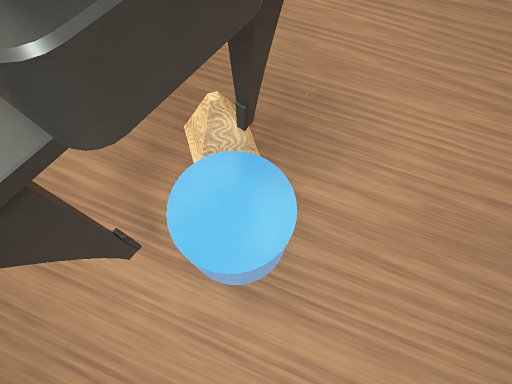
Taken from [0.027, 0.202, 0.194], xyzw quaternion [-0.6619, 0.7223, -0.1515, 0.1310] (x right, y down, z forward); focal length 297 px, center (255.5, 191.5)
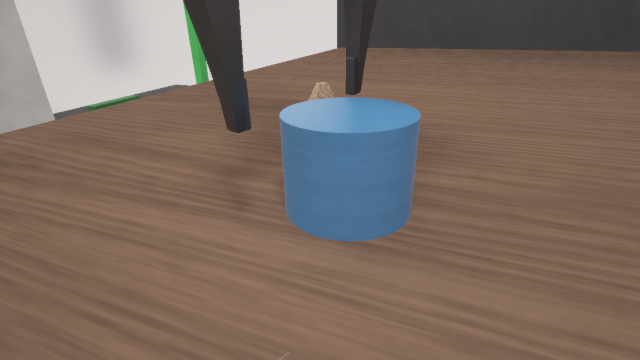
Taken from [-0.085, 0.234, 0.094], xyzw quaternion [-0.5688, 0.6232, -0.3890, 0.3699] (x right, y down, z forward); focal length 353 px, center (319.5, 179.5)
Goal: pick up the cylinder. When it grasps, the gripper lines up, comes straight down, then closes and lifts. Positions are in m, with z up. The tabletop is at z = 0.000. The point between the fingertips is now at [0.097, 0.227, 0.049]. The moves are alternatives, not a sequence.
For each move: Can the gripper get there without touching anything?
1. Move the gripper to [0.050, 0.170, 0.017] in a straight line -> Yes
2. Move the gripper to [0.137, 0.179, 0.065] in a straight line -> Yes
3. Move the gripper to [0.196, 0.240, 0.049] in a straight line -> Yes
